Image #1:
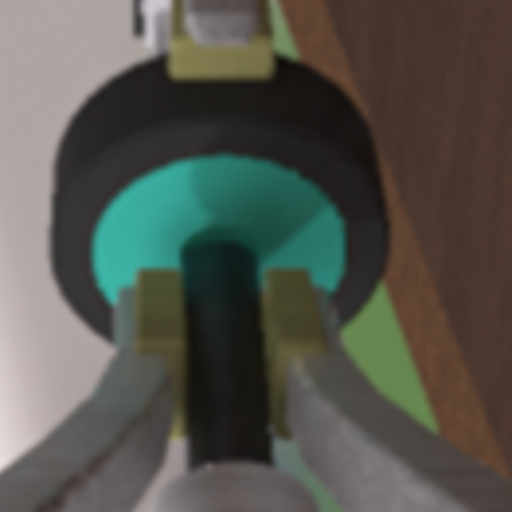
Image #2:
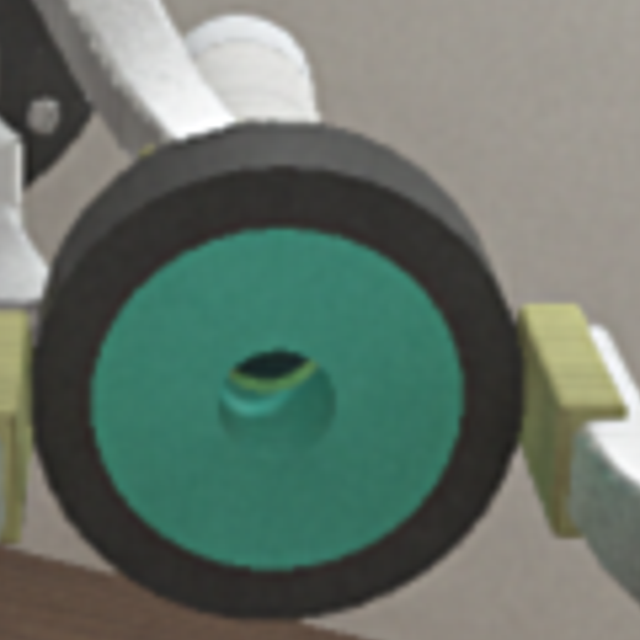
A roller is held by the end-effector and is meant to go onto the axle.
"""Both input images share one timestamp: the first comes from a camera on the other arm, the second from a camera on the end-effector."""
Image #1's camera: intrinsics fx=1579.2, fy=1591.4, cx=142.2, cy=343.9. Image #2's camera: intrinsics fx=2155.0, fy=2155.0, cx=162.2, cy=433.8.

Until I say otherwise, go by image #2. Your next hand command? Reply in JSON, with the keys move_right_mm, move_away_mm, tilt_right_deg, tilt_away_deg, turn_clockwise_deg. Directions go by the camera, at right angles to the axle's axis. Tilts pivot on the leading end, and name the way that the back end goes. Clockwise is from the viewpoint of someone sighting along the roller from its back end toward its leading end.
{"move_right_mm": 0.0, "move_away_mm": 0.0, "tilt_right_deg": 0, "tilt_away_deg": 0, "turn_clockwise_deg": 0}
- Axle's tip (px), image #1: [220, 269]
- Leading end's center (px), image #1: [219, 257]
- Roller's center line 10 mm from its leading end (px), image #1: [216, 201]
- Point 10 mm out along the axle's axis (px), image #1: [217, 212]
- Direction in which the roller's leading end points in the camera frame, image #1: [0.00, 0.71, -0.70]
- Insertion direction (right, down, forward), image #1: [0.00, 0.71, -0.70]
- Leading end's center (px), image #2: [268, 341]
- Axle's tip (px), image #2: [267, 332]
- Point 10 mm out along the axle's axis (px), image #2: [273, 377]
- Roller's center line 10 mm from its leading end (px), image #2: [274, 387]
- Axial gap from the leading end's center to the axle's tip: 2.1 mm
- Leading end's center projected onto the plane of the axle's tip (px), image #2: [267, 332]
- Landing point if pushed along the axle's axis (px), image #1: [220, 269]
